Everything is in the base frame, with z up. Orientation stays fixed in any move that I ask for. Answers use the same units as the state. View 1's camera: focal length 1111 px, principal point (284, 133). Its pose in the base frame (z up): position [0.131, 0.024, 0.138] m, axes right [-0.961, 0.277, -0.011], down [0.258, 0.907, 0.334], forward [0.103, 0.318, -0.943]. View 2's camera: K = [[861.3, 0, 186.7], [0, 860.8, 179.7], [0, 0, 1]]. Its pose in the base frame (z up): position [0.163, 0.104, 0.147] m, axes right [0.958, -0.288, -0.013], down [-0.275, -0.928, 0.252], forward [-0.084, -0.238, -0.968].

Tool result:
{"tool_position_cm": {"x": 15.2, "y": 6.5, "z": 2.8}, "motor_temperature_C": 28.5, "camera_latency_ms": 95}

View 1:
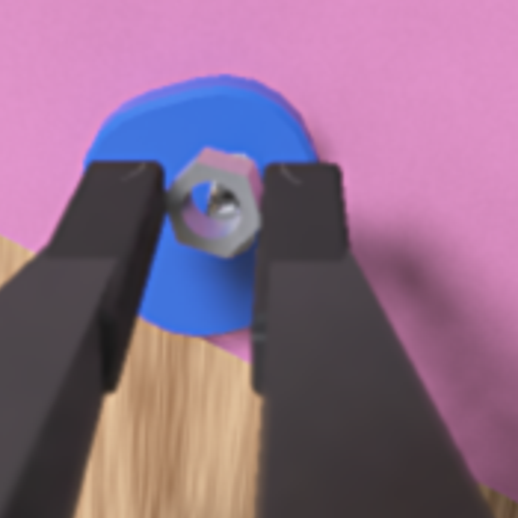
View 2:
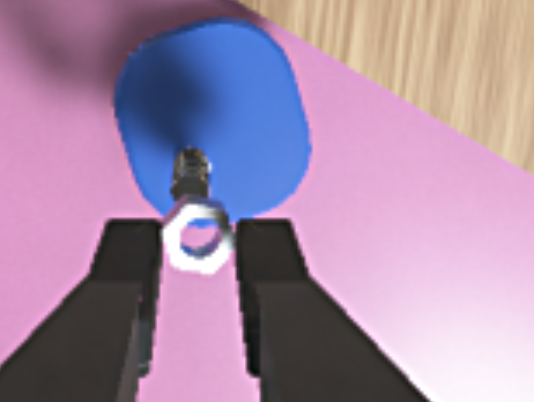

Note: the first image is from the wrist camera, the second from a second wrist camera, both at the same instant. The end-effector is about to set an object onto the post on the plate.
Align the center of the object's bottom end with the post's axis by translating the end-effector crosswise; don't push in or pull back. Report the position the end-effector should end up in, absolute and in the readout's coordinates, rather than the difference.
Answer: {"x": 15.3, "y": 7.0, "z": 2.8}
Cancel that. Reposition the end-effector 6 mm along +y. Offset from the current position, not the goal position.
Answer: {"x": 0.0, "y": 0.6, "z": 0.0}
